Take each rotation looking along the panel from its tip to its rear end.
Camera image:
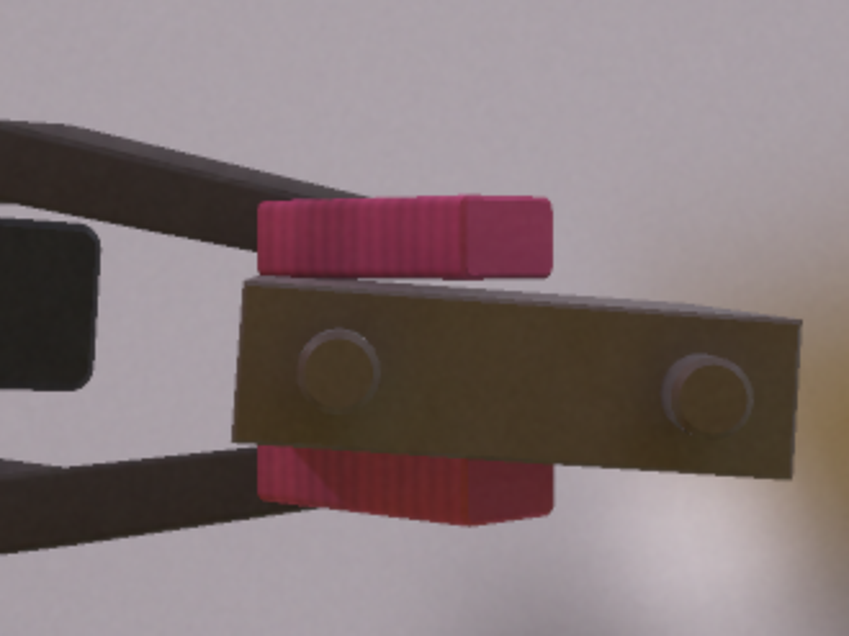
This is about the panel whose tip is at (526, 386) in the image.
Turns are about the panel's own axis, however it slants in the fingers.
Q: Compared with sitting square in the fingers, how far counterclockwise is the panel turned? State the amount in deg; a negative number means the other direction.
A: -4

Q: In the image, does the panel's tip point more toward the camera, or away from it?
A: toward

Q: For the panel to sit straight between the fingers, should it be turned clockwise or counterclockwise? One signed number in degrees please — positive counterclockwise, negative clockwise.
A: 4
